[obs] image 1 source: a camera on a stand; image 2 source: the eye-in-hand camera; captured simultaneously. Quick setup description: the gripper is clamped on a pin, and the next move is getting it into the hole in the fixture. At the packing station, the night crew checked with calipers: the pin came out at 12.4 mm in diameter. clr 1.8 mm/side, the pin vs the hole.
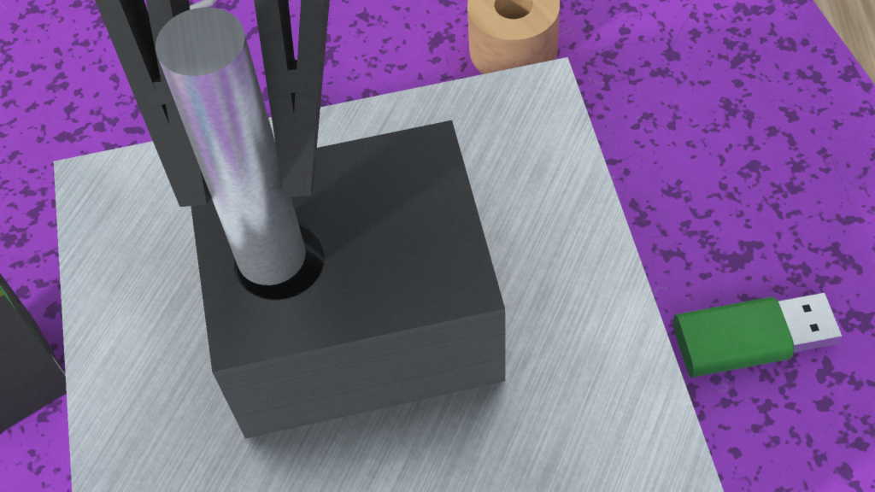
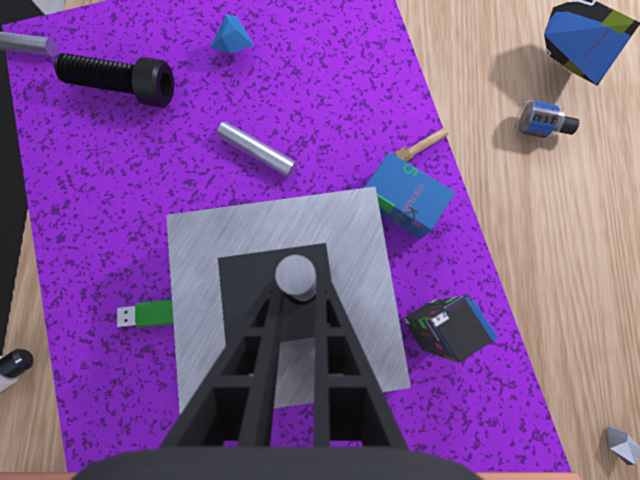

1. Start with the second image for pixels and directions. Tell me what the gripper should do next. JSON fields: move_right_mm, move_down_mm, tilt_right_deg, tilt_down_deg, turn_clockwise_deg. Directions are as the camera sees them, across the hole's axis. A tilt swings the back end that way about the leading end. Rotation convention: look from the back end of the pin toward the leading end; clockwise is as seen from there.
{"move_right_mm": -1.3, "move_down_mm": 0.0, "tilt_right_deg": 0, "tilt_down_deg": 0, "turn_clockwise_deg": 0}
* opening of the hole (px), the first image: [280, 259]
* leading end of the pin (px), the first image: [271, 255]
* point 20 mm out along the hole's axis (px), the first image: [260, 198]
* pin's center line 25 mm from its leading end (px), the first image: [244, 175]
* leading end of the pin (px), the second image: [303, 287]
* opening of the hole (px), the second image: [300, 287]
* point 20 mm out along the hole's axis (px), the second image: [298, 284]
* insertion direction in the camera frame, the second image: [0.00, 0.19, 0.98]
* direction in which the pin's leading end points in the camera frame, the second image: [0.00, 0.19, 0.98]
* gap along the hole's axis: 1.9 mm
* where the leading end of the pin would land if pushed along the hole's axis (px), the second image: [303, 287]
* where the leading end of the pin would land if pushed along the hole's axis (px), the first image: [272, 260]
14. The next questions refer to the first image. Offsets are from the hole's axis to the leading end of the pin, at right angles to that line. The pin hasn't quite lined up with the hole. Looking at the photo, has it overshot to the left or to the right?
It has overshot to the left.
